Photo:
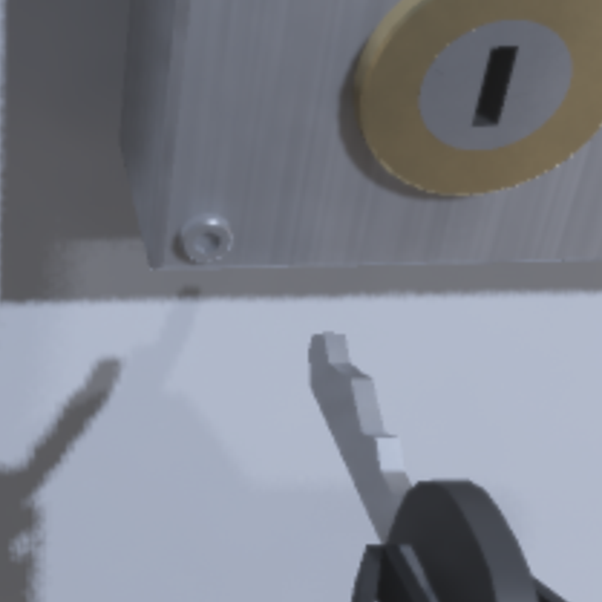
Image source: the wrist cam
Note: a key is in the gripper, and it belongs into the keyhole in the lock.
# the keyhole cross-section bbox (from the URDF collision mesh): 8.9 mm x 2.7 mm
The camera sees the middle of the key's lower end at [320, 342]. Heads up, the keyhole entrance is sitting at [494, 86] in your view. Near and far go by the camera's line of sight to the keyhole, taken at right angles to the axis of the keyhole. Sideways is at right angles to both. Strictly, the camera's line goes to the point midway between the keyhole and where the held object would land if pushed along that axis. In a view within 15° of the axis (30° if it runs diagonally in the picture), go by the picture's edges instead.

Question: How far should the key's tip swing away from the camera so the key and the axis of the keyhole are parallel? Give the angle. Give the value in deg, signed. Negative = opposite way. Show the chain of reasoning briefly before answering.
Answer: If it were straight, the key would be seen about 40° from end-on
It's seen about 41° from end-on
Its tail end leans 41 - 40 = 1° further from the camera, so its tip points nearer to the camera
Answer: 1
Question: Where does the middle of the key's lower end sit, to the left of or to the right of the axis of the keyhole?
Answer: Left
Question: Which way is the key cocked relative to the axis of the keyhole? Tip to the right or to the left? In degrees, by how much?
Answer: Left, 3°
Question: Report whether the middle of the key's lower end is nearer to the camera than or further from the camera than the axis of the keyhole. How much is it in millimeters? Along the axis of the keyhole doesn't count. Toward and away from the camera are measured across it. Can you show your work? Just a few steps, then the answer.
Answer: Tip at [320, 342], keyhole at [494, 86]
Gap along the axis ≈ 0.2 mm
Pushed straight in, it lands at [320, 341]
Its miss has a component of 154.0 px further from the camera
Scale that way ≈ 7.37 px/mm
Offset = 154.0 / 7.37 = 20.9 mm
Answer: Further, 20.9 mm
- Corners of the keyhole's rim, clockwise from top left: [490, 46], [518, 45], [498, 125], [471, 126]
